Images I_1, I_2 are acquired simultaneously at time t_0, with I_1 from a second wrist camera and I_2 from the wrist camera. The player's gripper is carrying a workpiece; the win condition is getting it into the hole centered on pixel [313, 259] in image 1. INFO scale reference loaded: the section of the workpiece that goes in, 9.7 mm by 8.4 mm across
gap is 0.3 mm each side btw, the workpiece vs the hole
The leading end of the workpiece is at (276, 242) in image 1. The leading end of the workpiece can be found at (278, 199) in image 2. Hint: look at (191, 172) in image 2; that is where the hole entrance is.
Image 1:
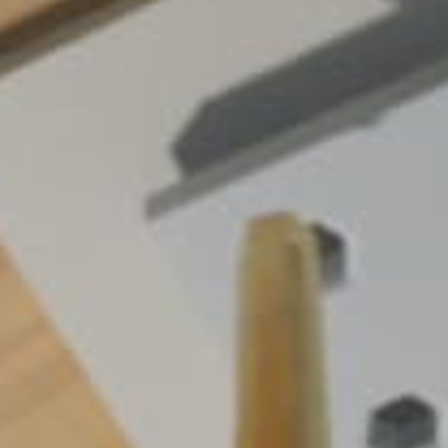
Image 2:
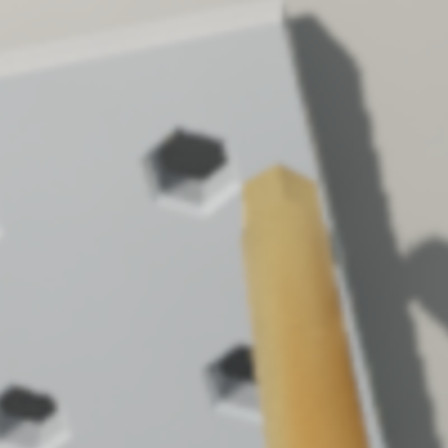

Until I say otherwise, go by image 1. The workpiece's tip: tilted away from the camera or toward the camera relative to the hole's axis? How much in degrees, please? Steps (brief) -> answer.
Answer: Tip at (276, 242)
30 mm back along its center line: (280, 363)
If it were straight, that would be at (290, 382)
The difference has a component of 19.7 px toward the camera
At about 7.84 px/mm, that's 19.7 / 7.84 = 2.5 mm
Its tail end leans asin(2.5 / 30) = 5° that way, so its tip points away from the camera
Final answer: away, 5°

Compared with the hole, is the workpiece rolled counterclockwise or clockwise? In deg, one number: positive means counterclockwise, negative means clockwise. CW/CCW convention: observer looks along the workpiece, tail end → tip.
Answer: -12

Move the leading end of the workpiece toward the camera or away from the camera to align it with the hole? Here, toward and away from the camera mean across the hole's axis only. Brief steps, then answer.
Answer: Image 1: tip at (276, 242), hole at (313, 259)
Image 2: tip at (278, 199), hole at (191, 172)
Let g be the gap along the axis, d the offset away from image 1's camera, and s the offset to the right in image 1
s ≈ -4.2 mm
In image 1 it looks -2.6 mm out along the axis: 0.51 g + 0.86 d + 0.01 s = -2.6
In image 2 it looks 10.0 mm across the axis (right is positive): -1.0 d - 0.01 s = 10.0
Solving: g = 11.8 mm, d = -10.0 mm
Final answer: away
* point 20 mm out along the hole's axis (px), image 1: (323, 345)
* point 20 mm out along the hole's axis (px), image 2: (182, 256)
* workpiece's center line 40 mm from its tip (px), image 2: (308, 389)
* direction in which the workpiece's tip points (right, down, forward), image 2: [-0.09, -0.54, 0.84]
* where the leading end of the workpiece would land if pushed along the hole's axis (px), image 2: (279, 151)
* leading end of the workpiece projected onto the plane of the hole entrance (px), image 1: (271, 195)
